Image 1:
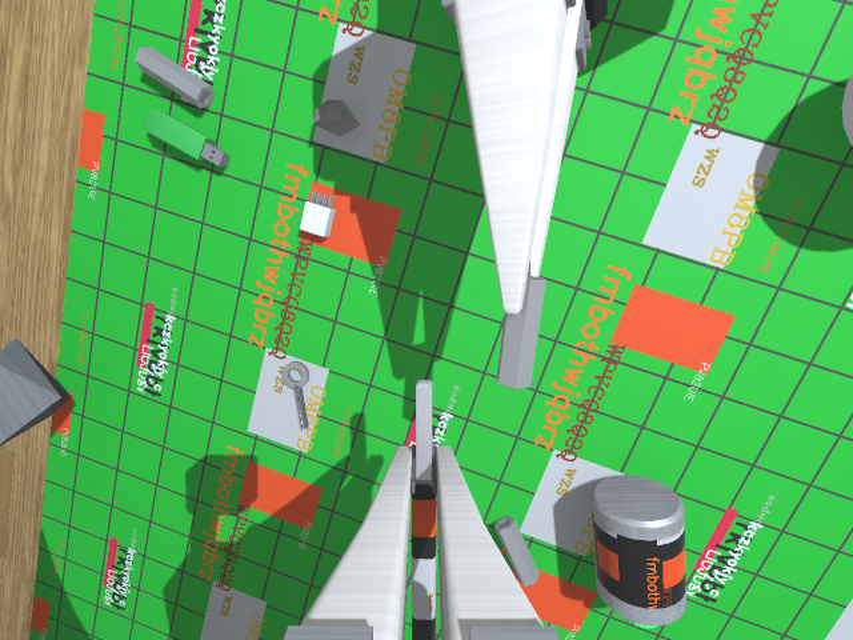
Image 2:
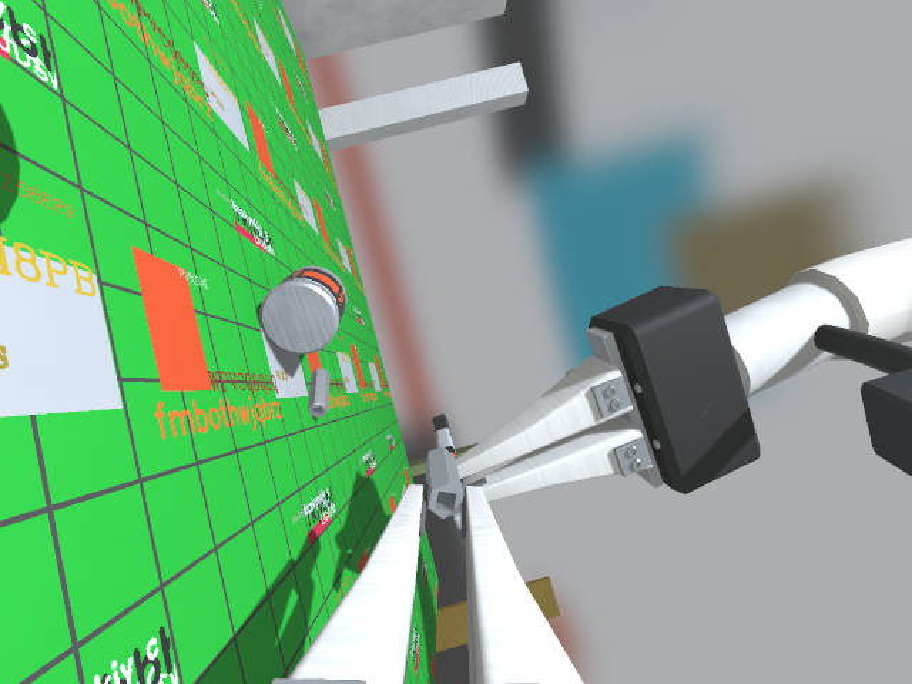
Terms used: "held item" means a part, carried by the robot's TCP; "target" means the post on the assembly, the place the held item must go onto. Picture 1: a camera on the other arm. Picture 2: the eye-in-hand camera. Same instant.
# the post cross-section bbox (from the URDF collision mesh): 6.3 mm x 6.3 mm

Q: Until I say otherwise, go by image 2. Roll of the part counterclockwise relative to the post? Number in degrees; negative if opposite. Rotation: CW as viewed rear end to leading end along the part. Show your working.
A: Across its leading end, its midline runs from (427, 458) to (452, 462)
Matched to the post, that would run from (427, 465) to (452, 456)
So it's rolled about 30° clockwise
=> -30
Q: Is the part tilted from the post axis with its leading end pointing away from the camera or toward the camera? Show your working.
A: If it were straight, the part would be seen about 26° from end-on
It's seen about 21° from end-on
Its rear end leans 26 - 21 = 5° toward the camera, so its leading end points away from the camera
=> Away
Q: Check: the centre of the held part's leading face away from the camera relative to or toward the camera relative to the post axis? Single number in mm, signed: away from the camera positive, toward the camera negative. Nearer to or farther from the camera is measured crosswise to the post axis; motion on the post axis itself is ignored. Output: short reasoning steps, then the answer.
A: Image 2: leading end at (440, 460), post at (462, 523)
Image 1: leading end at (513, 382), post at (424, 381)
Let g be the gap along the axis, d the offset away from image 2's camera, and s the offset to the right in image 2
s ≈ -4.5 mm
In image 2 it looks -28.0 mm out along the axis: 0.55 g + 0.84 d + 0.02 s = -28.0
In image 1 it looks -0.4 mm out along the axis: 0.94 g + 0.08 d - 0.34 s = -0.4
Solving: g = 0.8 mm, d = -33.8 mm
=> -33.8
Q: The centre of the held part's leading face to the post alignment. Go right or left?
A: Right
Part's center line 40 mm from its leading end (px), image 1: (527, 278)
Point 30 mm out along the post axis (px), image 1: (424, 305)
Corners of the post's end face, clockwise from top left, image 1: (418, 379), (431, 379), (430, 384), (417, 383)
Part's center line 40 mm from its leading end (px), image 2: (445, 500)
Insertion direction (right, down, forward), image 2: [-0.11, -0.18, 0.98]
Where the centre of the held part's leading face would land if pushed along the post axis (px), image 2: (439, 460)
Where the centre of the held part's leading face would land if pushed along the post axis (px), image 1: (512, 384)
